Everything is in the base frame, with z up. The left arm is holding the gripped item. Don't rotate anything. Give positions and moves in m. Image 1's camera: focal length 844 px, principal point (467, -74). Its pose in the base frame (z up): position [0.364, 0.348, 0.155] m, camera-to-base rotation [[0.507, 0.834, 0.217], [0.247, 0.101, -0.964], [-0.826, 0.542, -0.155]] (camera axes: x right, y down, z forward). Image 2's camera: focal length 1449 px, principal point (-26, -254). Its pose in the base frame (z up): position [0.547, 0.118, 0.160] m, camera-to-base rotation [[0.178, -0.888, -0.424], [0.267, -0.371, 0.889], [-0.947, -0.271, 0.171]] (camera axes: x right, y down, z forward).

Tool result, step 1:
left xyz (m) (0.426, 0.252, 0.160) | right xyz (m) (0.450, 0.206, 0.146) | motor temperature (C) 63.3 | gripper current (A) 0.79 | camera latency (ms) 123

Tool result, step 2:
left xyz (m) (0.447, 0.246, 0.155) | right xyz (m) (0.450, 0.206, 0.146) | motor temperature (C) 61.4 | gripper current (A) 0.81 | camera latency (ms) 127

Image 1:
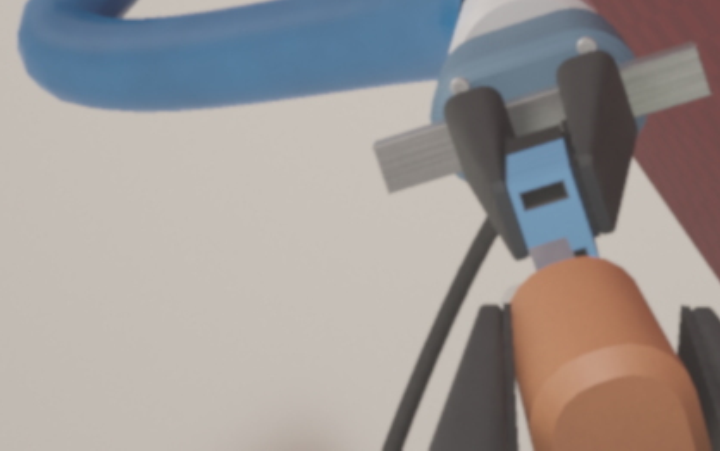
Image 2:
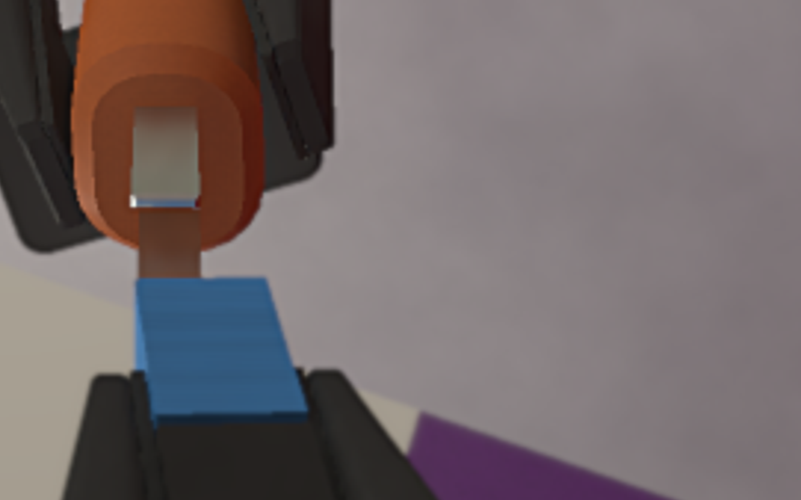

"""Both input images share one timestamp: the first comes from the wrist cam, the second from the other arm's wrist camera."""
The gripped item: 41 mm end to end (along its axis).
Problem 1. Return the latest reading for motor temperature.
61.4 C
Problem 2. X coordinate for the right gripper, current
0.450 m
